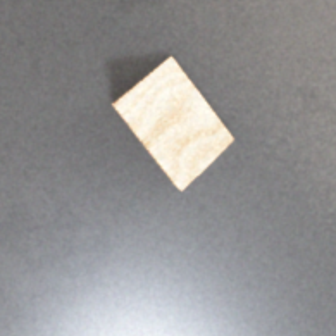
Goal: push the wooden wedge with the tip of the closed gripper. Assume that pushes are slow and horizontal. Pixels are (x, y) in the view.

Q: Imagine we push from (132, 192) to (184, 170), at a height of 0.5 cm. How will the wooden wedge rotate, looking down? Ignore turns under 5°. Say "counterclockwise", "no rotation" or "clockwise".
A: counterclockwise
